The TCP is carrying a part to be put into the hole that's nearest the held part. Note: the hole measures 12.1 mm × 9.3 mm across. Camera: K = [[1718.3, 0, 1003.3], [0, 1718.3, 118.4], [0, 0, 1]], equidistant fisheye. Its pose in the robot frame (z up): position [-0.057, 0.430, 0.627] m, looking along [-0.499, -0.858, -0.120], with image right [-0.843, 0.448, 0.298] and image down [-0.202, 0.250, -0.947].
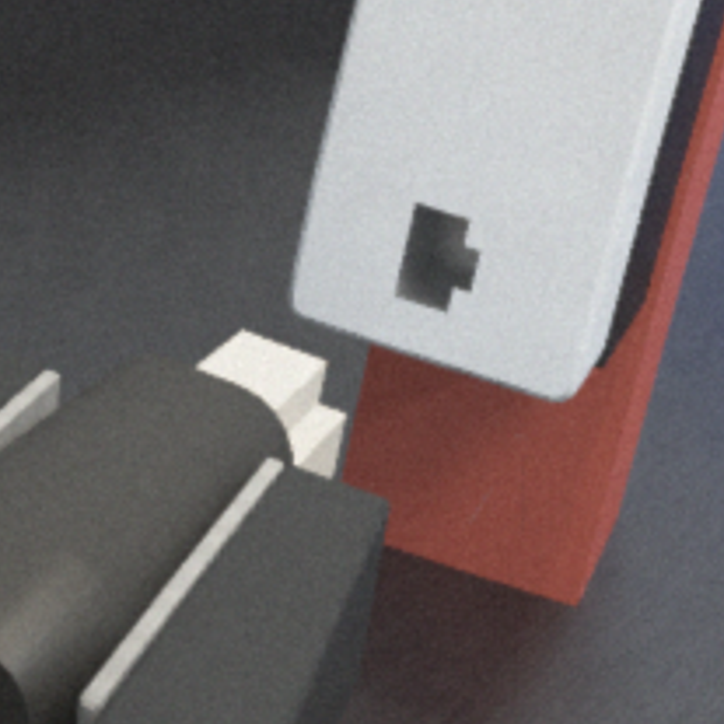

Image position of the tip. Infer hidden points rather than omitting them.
[270, 418]

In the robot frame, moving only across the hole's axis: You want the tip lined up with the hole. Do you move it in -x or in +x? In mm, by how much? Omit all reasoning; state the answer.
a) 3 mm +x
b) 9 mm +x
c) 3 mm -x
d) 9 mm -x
b

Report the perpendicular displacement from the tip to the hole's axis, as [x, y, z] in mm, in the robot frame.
[8.9, -4.2, -11.0]

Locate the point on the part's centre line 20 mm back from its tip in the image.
[154, 529]

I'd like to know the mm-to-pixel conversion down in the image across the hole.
8.2

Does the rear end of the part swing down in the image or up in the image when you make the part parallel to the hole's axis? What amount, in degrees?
2.2° up

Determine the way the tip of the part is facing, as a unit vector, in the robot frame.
[-0.43, -0.90, 0.04]

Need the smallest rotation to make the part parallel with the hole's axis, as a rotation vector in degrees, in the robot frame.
[2, -1, 0]

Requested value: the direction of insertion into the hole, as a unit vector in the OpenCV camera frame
[-0.05, -0.14, 0.99]

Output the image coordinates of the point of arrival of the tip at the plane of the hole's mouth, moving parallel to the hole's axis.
[529, 196]

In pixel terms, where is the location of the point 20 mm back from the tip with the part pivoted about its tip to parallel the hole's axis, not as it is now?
[157, 517]

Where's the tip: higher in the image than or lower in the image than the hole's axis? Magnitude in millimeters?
8 mm higher

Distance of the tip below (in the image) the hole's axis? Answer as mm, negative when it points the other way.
-8

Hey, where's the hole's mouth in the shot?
[431, 258]
